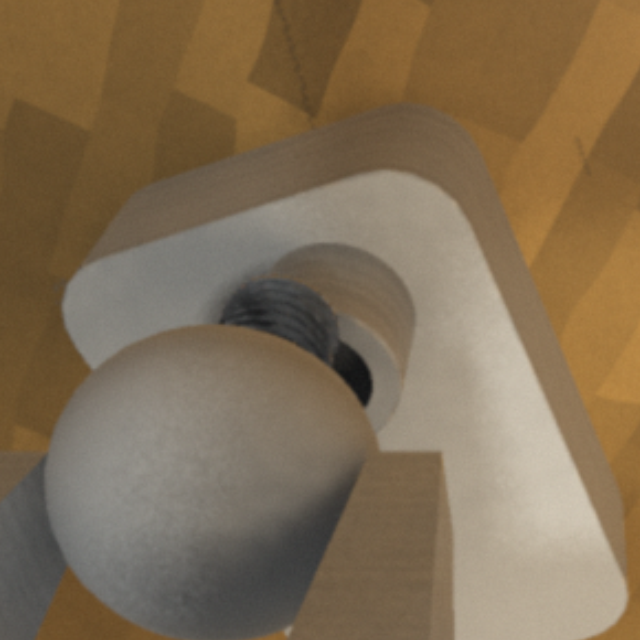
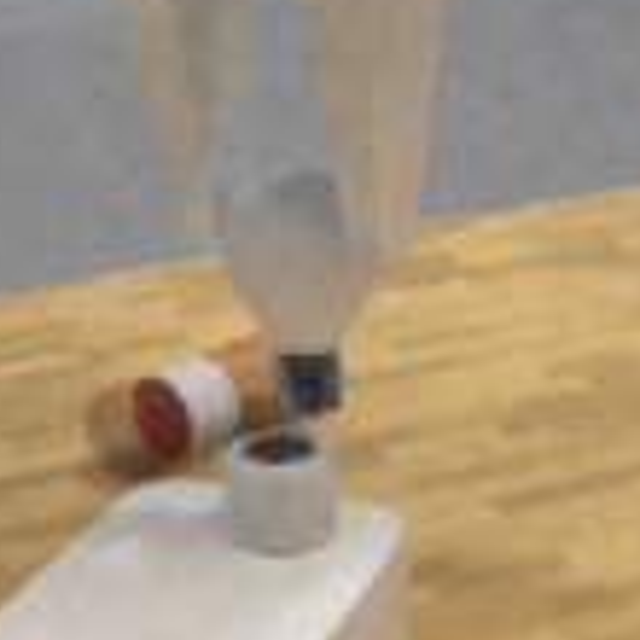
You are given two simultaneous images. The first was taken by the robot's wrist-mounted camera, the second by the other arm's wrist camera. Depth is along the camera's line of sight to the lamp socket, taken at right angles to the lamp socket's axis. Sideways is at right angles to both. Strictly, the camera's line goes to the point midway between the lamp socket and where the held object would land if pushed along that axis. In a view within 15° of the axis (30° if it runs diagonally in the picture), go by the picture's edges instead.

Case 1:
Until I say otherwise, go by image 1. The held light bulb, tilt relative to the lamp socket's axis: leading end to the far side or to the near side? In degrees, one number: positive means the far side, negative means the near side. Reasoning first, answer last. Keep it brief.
If it were straight, the held light bulb would be seen about 33° from end-on
It's seen about 33° from end-on
Its back end leans 33 - 33 = 0°
Answer: 0

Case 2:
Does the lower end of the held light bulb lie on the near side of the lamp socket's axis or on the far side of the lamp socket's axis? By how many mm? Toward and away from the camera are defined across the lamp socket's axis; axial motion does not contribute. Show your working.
Image 1: leading end at x=284, y=323, lamp socket at x=317, y=380
Image 2: leading end at x=309, y=406, lamp socket at x=278, y=449
Let g be the gap along the axis, d the offset away from image 1's camera, and s the offset to the right in image 1
s ≈ -5.2 mm
In image 1 it looks -4.7 mm out along the axis: 0.57 g + 0.82 d + 0.03 s = -4.7
In image 2 it looks 7.1 mm out along the axis: 0.92 g - 0.17 d - 0.36 s = 7.1
Solving: g = 4.1 mm, d = -8.4 mm
Answer: near side, 8.4 mm

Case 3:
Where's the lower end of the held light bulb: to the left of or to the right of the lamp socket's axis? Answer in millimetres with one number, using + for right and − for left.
-5.2
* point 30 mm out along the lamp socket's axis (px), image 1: x=263, y=554
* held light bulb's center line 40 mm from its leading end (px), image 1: x=186, y=579
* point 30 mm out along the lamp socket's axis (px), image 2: x=270, y=278
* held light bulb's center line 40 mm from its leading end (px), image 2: x=299, y=179
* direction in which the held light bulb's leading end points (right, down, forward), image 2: [0.07, 0.93, 0.36]
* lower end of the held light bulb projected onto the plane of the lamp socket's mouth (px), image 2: x=310, y=428
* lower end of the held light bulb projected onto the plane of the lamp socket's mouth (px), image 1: x=291, y=303
